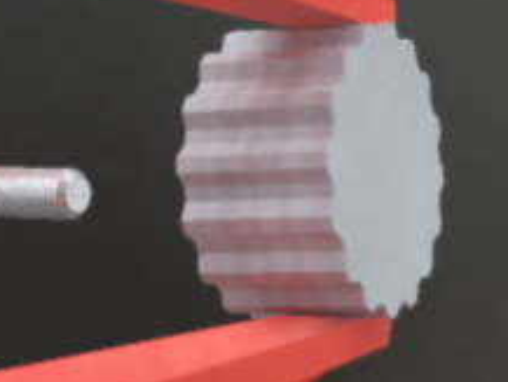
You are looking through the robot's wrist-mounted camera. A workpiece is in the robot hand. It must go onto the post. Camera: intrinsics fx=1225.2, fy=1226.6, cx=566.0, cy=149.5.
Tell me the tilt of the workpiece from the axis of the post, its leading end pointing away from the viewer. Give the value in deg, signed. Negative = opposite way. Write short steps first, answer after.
If it were straight, the workpiece would be seen about 60° from end-on
It's seen about 61° from end-on
Its back end leans 61 - 60 = 1° away from the viewer, so its leading end points toward the viewer
Final answer: -1

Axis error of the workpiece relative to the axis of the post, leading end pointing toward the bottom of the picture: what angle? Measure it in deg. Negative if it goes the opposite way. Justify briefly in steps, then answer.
Leading end at [256, 173]
10 mm back along its center line: [331, 171]
If it were straight, that would be at [330, 175]
The difference has a component of 4.5 px toward the top of the picture
At about 8.25 px/mm, that's 4.5 / 8.25 = 0.5 mm
Its back end leans asin(0.5 / 10) = 3° that way, so its leading end points toward the bottom of the picture
Final answer: 3

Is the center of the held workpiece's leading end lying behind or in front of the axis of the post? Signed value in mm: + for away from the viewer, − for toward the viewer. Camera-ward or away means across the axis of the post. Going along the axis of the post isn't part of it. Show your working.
Leading end at [256, 173], post at [78, 194]
Gap along the axis ≈ 27.3 mm
Pushed straight on, it lands at [68, 169]
Its miss has a component of 11.4 px toward the viewer
Scale that way ≈ 5.04 px/mm
Offset = 11.4 / 5.04 = 2.3 mm
Final answer: -2.3
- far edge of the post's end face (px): [90, 194]
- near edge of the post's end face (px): [66, 194]
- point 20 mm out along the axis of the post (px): [213, 198]
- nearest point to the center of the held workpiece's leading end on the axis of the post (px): [264, 200]
